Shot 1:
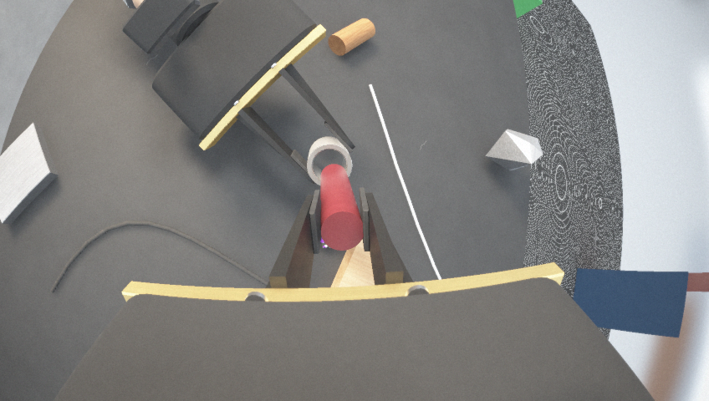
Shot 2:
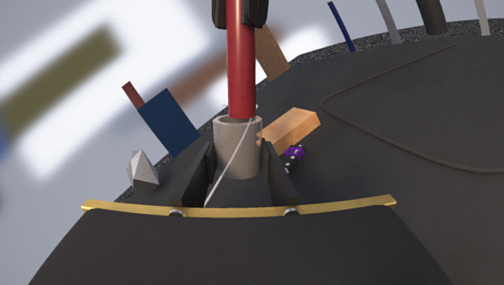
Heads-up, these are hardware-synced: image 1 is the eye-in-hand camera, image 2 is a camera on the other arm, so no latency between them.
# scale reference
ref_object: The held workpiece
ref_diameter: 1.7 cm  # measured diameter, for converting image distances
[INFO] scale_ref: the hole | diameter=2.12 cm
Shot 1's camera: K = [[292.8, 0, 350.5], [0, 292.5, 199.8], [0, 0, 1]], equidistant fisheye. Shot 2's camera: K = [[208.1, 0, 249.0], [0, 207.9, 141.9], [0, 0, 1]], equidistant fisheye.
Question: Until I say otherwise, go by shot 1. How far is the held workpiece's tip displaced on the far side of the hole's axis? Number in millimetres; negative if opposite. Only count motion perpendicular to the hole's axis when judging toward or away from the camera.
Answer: +7.3

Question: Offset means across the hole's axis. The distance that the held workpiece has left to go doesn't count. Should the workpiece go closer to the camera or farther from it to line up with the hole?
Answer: Closer
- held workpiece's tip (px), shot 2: (242, 115)
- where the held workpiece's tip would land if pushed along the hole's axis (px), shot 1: (334, 176)
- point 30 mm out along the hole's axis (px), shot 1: (331, 180)
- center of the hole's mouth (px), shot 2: (237, 118)
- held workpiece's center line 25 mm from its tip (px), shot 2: (241, 74)
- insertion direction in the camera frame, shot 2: [0.01, 0.94, 0.34]
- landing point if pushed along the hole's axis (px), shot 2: (242, 116)
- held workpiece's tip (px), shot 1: (334, 177)
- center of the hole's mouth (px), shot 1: (329, 166)
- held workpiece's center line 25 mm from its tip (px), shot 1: (336, 189)
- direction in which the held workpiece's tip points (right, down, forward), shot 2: [0.01, 0.94, 0.34]
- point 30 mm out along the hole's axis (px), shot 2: (236, 66)

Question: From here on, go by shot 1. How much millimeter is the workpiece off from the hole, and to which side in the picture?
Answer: 1.8 mm to the right

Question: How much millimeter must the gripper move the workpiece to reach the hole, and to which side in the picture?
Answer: 1.8 mm to the left
